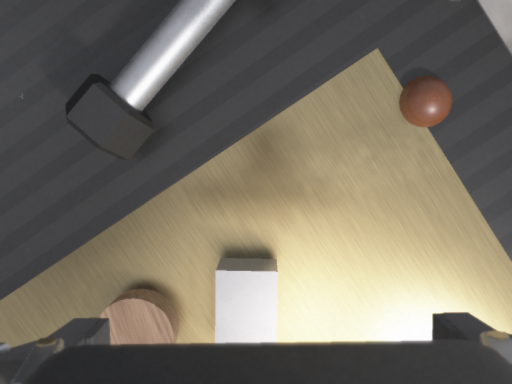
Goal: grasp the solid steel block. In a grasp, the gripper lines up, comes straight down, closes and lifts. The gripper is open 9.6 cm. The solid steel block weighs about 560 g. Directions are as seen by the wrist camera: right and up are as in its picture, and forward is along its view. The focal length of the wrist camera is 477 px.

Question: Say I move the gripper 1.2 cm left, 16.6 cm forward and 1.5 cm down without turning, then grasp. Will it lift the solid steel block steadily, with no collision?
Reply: Yes

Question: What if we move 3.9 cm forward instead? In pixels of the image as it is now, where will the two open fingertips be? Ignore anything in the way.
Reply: (142, 307) and (393, 303)

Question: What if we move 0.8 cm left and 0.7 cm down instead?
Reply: (84, 362) and (404, 358)

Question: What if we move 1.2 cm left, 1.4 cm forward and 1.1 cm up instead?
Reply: (86, 293) and (377, 288)

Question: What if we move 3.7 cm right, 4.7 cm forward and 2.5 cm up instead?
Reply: (239, 239) and (481, 235)

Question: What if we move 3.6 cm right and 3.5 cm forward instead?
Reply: (234, 309) and (492, 305)
